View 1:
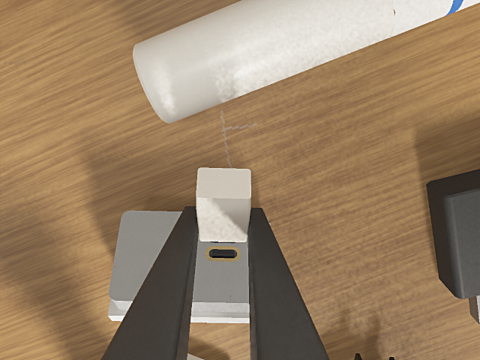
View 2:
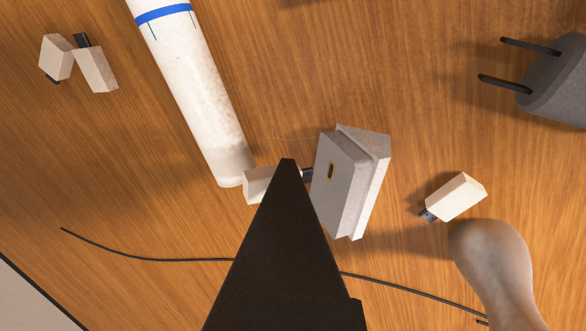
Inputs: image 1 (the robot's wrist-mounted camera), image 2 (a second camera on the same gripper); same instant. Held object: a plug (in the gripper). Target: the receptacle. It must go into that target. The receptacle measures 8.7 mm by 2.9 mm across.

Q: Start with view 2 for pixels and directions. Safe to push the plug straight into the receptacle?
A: Yes. It's lined up and straight, so push it straight in.
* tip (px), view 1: [223, 239]
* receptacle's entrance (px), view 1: [222, 253]
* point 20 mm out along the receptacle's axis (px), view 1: [223, 224]
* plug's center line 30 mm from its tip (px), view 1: [224, 183]
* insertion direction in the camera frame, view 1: [-0.03, 0.53, 0.85]
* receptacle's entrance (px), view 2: [330, 171]
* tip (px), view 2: [311, 174]
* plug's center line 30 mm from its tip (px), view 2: [246, 187]
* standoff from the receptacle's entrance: 10.1 mm
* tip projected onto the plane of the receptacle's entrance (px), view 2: [330, 170]
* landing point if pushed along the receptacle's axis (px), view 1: [223, 253]
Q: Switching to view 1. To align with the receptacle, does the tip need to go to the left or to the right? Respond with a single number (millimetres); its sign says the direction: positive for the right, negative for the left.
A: -0.1
